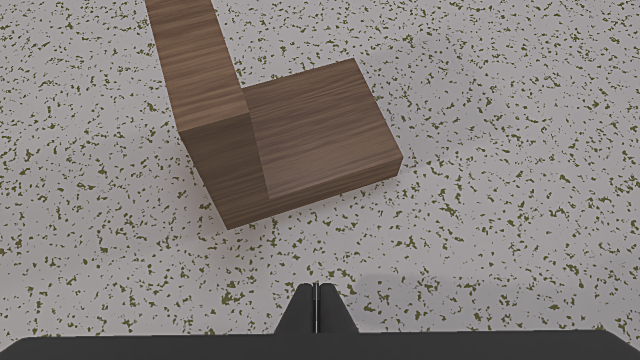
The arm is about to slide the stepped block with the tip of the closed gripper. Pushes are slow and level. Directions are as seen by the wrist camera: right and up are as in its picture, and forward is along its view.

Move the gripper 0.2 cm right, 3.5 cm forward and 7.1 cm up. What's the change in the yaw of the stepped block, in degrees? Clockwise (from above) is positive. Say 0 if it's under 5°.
-49
